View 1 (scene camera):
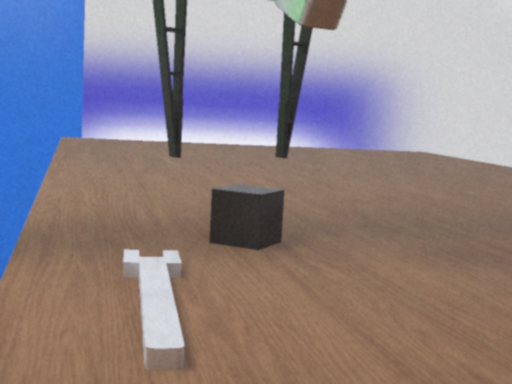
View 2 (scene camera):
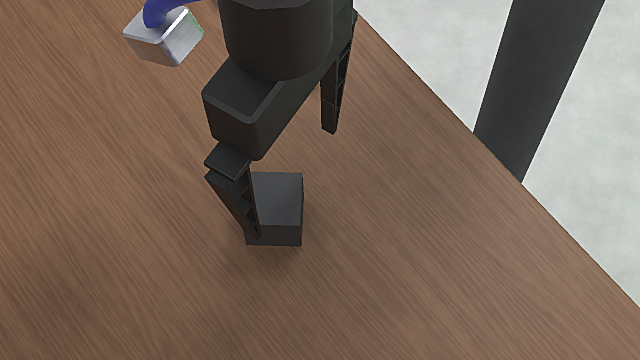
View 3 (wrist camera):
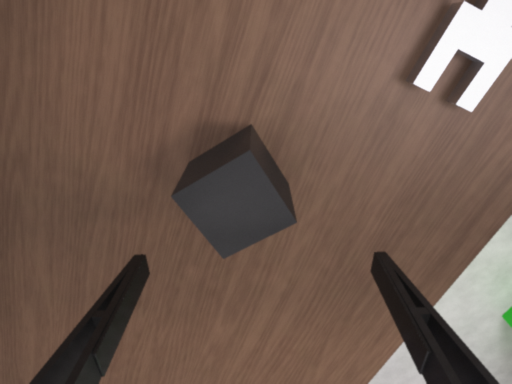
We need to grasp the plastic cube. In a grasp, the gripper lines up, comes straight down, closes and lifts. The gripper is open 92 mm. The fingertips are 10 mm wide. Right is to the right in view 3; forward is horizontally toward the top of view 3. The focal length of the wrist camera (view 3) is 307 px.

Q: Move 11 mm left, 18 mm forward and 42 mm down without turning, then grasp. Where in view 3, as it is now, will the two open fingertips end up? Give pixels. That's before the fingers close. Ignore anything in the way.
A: (147, 180) and (329, 178)

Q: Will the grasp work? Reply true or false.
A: true
